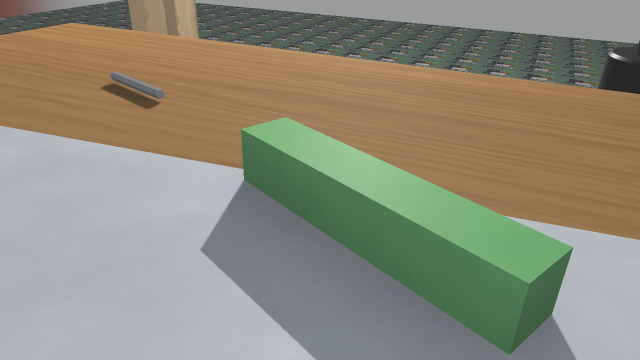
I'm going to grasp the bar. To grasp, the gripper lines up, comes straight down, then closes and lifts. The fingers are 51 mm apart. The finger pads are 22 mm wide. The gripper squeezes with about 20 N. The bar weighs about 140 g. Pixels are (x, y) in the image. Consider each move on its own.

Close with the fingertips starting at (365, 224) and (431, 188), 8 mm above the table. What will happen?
A finger hits the bar on the way in.

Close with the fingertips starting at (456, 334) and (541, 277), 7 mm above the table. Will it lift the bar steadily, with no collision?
Yes.

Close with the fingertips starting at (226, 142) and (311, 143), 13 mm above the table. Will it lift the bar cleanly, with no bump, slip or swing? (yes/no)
no

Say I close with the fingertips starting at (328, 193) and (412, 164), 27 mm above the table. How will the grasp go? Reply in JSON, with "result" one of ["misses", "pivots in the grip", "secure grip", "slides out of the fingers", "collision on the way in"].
{"result": "secure grip"}

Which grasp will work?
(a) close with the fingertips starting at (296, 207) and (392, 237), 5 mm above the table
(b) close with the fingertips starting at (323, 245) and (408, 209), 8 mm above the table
(b)

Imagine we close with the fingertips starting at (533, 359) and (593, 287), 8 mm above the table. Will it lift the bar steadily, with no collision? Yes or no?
Yes

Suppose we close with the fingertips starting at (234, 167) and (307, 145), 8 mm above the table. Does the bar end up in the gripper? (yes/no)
yes

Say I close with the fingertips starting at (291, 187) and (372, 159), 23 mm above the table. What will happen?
It's held firmly, and lifts cleanly.
